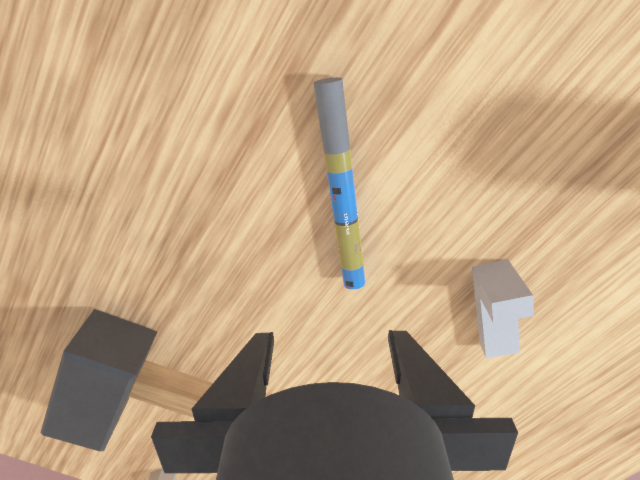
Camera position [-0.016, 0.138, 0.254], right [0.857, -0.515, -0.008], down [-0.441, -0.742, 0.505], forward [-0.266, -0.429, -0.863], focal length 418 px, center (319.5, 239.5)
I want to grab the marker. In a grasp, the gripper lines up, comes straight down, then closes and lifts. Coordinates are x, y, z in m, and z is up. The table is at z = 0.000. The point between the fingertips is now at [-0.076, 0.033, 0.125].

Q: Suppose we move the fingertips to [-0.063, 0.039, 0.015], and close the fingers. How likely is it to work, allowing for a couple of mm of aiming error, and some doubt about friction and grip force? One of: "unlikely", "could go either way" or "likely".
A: unlikely

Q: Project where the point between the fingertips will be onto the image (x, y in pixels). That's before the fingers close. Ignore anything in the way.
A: [341, 198]

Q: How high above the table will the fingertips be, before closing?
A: 0.015 m
